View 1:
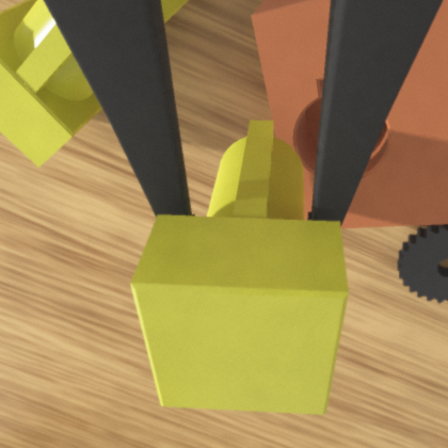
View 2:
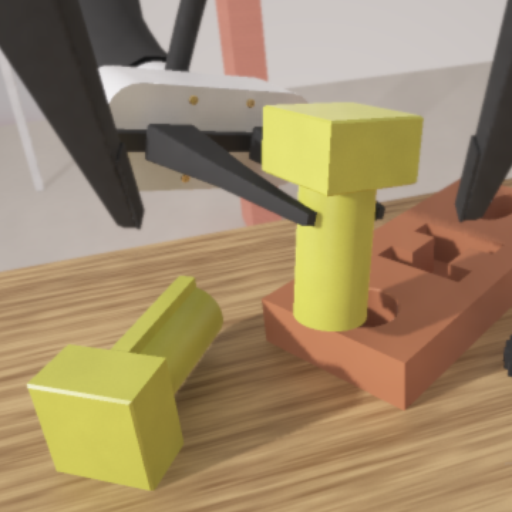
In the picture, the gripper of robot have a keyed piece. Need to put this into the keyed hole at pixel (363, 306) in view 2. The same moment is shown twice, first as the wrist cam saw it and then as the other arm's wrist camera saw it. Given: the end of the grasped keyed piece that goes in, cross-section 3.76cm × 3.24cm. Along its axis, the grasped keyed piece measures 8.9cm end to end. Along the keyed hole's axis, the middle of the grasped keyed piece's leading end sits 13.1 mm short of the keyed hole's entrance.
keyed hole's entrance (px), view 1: (340, 140)
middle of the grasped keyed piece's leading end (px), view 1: (261, 175)
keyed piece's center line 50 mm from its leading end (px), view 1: (252, 257)
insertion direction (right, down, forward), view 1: [0.22, -0.69, 0.69]
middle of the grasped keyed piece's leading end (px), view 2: (330, 314)
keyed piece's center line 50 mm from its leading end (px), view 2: (336, 206)
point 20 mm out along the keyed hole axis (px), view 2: (361, 270)
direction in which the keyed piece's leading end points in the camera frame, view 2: [-0.05, 0.94, 0.33]
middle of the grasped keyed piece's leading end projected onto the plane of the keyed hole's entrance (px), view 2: (331, 338)
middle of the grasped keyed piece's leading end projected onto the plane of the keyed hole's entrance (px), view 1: (268, 158)

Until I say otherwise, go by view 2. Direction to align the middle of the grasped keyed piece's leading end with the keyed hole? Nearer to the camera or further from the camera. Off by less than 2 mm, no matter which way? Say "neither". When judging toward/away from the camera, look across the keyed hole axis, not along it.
further

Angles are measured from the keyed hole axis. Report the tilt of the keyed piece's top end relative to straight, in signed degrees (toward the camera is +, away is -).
-8°

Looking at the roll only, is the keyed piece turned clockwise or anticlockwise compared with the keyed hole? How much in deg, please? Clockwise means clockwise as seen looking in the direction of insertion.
clockwise, 13°

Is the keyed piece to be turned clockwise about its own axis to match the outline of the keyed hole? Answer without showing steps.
no
